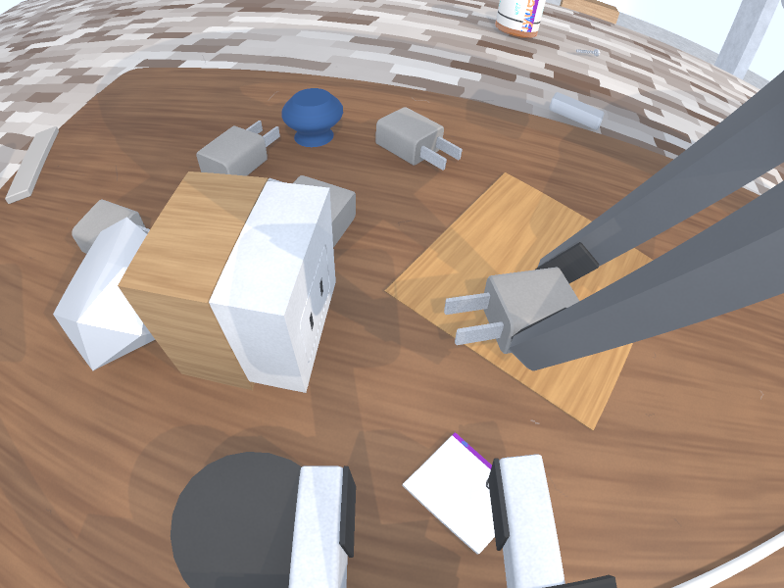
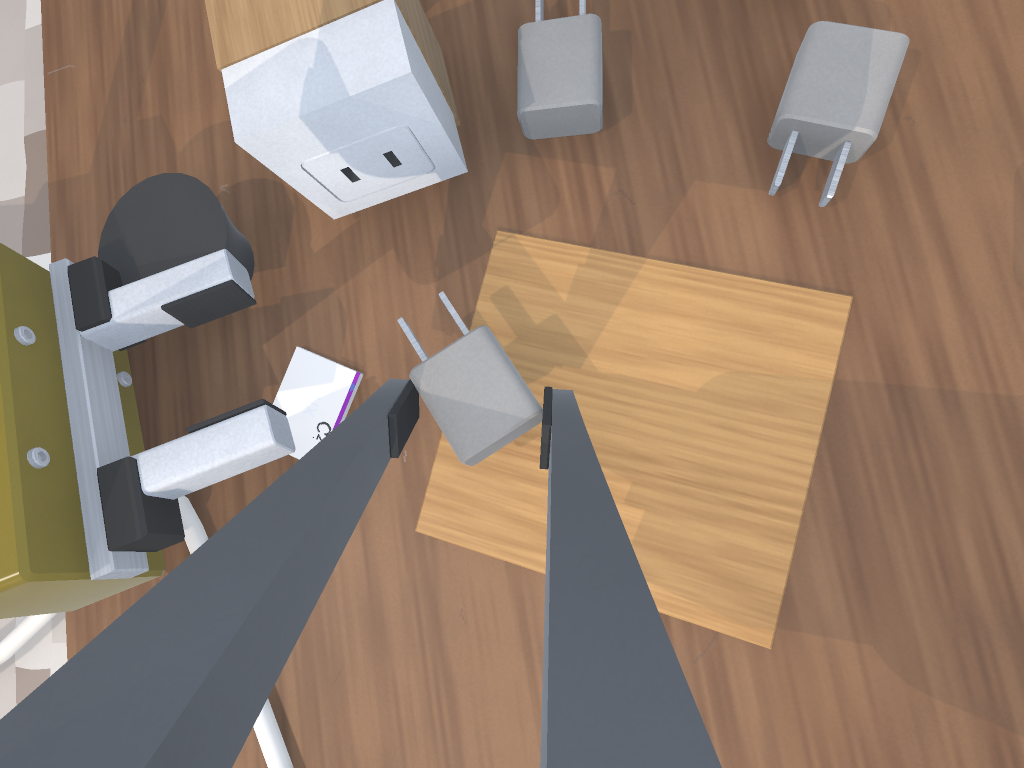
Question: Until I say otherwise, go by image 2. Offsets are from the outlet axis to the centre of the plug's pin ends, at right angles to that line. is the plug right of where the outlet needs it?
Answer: yes
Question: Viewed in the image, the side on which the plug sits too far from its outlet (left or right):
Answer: Right
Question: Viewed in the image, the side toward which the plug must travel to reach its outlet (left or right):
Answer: Left
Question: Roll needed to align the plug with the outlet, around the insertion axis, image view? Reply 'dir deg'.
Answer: ccw 8
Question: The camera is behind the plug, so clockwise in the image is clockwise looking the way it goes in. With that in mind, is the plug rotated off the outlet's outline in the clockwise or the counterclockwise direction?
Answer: It's rotated off in the clockwise direction.
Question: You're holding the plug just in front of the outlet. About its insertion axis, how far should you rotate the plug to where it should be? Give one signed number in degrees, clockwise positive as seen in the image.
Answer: -8°
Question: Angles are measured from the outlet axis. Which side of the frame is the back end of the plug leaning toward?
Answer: Right
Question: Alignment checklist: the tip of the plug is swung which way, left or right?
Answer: left
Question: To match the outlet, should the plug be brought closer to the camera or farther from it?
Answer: Closer
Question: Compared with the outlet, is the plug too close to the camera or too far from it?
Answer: Too far
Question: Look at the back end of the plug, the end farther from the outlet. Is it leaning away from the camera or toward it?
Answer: Toward it
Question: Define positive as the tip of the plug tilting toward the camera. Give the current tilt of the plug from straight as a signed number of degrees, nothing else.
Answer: -8
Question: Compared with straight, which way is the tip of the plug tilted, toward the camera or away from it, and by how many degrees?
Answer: Away from the camera, 8°
